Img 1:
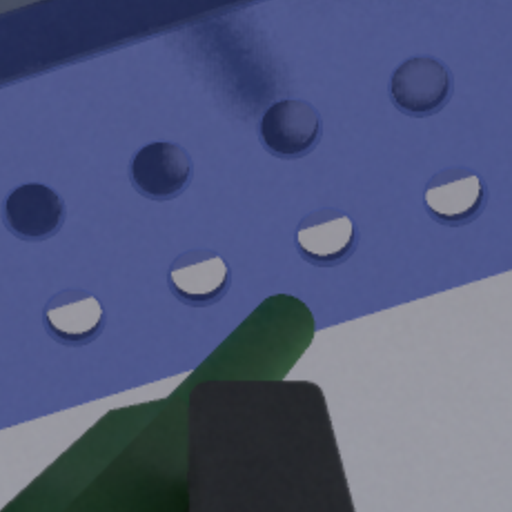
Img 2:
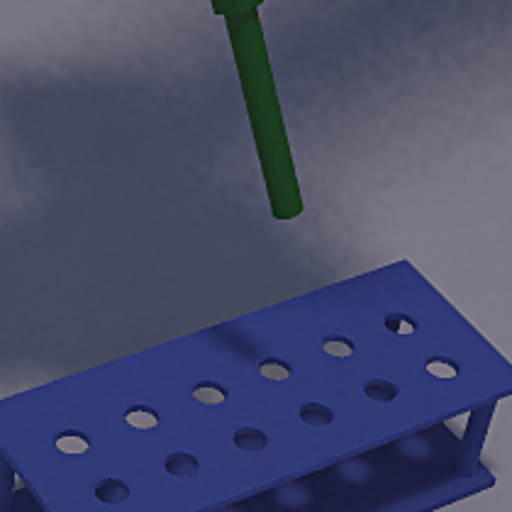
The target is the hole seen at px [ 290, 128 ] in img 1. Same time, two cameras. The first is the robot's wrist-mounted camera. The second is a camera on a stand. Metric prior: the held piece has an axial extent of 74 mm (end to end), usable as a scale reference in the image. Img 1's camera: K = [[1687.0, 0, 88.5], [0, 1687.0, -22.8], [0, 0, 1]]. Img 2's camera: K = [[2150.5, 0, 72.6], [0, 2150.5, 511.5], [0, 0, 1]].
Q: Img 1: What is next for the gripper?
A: Tilt the held piece's tail end 13 degrees to the right and 18 degrees further from the camera, pivoting on its tip. Move the held piece 6.7 mm to the right and 1.7 mm nearer to the camera. Then slide it straight in.
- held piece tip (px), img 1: [283, 325]
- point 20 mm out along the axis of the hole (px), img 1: [310, 189]
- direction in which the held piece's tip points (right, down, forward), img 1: [0.31, -0.03, 0.95]
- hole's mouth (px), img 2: [275, 366]
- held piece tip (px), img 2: [288, 210]
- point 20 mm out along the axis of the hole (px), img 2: [290, 297]
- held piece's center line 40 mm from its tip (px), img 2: [245, 32]
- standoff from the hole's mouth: 47.0 mm
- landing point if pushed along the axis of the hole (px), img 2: [253, 379]
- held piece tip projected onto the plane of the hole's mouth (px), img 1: [242, 154]
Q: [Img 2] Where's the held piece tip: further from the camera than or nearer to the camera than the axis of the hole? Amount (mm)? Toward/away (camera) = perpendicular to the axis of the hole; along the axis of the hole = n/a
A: nearer, 5.6 mm
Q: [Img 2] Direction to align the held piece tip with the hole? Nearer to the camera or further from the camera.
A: further
